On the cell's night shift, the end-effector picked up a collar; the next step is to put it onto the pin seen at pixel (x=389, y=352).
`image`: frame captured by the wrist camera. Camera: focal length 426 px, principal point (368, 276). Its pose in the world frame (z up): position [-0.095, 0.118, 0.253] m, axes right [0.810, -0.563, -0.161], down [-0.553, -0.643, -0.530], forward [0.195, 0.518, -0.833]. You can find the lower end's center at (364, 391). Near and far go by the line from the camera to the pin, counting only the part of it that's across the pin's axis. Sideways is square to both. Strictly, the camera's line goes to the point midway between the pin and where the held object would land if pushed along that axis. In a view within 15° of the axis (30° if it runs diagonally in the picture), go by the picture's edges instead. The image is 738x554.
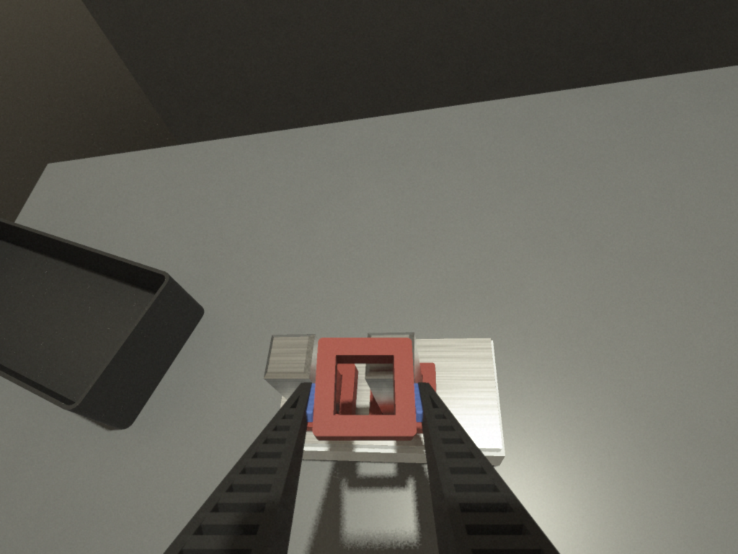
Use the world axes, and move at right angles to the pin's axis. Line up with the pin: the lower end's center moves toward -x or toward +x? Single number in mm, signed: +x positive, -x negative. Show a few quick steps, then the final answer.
Move to the right ≈ 13.7 mm, along [0.97, -0.24, 0.00]
Move further from the camera ≈ 13.7 mm, along [0.24, 0.97, 0.00]
x: 13.7 × 0.97 + 13.7 × 0.24 = 16.6 mm
So: 16.6
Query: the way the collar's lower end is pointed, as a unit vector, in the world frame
[-0.11, 0.13, -0.99]
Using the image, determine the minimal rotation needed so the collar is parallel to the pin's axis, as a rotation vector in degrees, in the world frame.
[-8, -6, 0]
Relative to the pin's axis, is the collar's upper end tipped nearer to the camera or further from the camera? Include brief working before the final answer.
Lower end at (364, 391)
10 mm back along its center line: (364, 383)
If it were straight, that would be at (359, 382)
The difference has a component of 3.0 px nearer to the camera
At about 2.91 px/mm, that's 3.0 / 2.91 = 1.0 mm
Its upper end leans asin(1.0 / 10) = 6° that way, so its lower end points further from the camera
So: nearer
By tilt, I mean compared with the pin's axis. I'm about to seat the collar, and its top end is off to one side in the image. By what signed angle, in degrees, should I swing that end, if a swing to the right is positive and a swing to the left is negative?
-8°
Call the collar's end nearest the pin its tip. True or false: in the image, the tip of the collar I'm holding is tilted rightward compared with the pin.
False
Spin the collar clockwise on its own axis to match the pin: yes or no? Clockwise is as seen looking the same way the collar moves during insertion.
yes
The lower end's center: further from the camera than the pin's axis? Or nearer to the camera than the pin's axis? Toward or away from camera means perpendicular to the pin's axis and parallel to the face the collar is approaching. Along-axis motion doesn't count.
nearer
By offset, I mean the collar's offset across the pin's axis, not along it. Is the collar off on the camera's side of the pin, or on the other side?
the camera's side
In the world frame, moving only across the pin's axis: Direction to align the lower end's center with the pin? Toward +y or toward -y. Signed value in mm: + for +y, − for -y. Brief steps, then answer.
Move to the right ≈ 13.7 mm, along [0.97, -0.24, 0.00]
Move further from the camera ≈ 13.7 mm, along [0.24, 0.97, 0.00]
y: 13.7 × -0.24 + 13.7 × 0.97 = 10.0 mm
So: 10.0
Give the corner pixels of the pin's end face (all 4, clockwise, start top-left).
(371, 335), (409, 334), (408, 371), (369, 371)
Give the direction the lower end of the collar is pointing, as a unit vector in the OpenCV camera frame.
[0.00, 0.50, 0.87]
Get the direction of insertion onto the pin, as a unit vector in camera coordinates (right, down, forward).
[0.16, 0.53, 0.83]
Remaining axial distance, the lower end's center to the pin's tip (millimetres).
9.5 mm
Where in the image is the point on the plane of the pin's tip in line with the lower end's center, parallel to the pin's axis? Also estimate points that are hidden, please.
(369, 399)
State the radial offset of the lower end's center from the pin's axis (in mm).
19.4 mm
